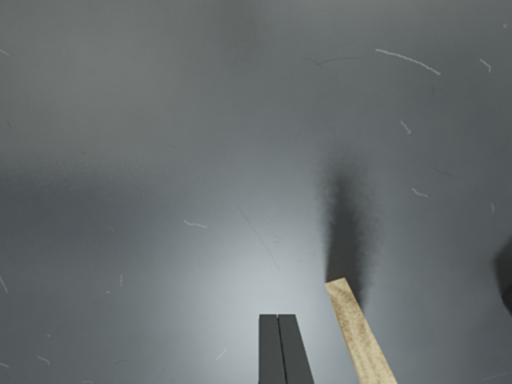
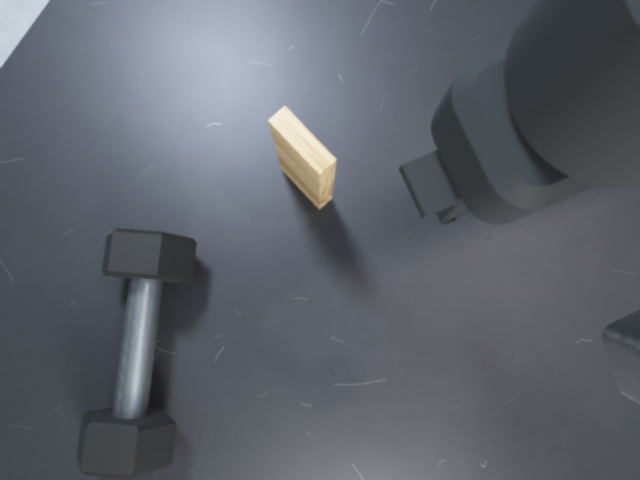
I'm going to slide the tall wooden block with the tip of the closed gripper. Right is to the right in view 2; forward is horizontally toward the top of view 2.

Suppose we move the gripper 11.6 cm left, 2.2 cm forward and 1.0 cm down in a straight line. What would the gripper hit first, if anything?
Nothing
